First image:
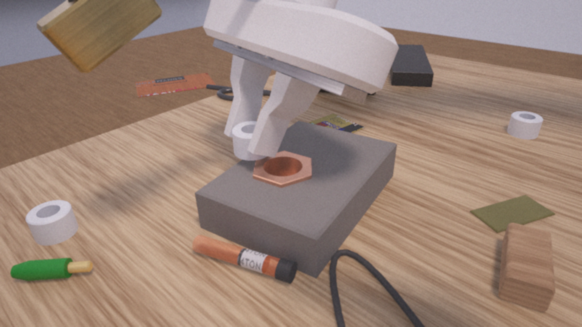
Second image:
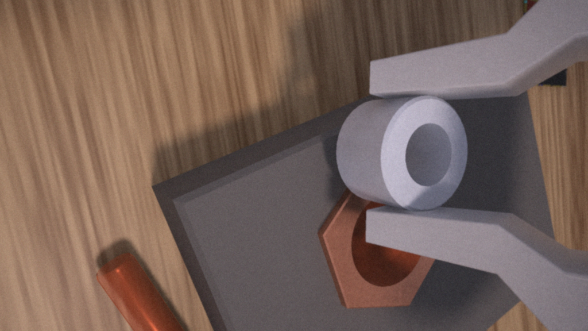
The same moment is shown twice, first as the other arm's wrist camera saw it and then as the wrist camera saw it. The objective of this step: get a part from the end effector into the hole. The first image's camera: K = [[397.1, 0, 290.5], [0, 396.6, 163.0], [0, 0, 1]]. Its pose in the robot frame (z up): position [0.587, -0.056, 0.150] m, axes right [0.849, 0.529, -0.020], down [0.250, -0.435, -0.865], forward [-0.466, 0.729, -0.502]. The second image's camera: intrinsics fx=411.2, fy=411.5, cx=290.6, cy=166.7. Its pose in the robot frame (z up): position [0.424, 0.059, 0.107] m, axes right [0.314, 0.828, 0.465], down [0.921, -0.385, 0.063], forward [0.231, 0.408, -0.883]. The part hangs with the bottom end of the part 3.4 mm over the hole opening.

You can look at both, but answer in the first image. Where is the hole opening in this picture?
(282, 166)

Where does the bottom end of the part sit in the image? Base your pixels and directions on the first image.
(252, 151)

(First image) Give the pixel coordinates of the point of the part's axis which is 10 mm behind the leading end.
(251, 136)

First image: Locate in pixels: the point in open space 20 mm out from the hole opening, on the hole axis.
(281, 136)

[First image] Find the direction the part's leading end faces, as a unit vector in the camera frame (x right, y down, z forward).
[0.01, 0.85, 0.52]

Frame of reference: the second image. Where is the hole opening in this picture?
(390, 239)

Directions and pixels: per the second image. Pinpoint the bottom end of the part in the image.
(378, 150)

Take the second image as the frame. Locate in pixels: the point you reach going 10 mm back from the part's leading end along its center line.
(409, 153)

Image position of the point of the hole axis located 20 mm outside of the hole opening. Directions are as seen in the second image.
(456, 260)

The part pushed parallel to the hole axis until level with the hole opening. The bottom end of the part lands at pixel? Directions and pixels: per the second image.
(368, 150)

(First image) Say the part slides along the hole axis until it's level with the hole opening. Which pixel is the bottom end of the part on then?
(253, 155)

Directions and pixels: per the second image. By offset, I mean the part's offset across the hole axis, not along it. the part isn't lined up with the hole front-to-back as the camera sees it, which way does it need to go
back, away from the camera

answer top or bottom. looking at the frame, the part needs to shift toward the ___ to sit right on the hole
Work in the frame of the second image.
bottom

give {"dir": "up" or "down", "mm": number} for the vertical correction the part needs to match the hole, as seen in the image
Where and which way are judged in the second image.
{"dir": "down", "mm": 20}

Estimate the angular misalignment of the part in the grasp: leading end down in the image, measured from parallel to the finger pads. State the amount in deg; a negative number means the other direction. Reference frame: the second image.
-3

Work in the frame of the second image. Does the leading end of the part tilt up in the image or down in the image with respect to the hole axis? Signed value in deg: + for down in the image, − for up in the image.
-1
